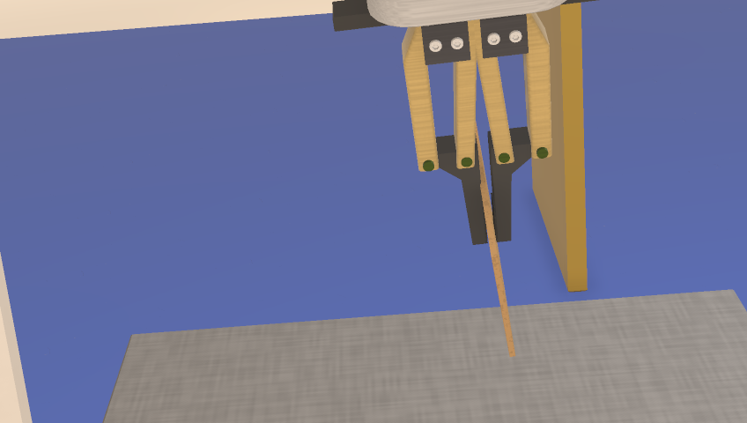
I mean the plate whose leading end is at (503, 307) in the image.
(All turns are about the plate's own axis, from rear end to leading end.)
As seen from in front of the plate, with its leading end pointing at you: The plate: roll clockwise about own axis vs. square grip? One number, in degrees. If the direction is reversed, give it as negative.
-4
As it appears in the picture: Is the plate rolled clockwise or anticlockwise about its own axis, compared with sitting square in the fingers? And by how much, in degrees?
anticlockwise, 4°
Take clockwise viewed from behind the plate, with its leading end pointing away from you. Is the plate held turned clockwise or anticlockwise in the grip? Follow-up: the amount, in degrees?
clockwise, 4°
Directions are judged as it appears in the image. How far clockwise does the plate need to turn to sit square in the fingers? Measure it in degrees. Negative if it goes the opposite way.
4
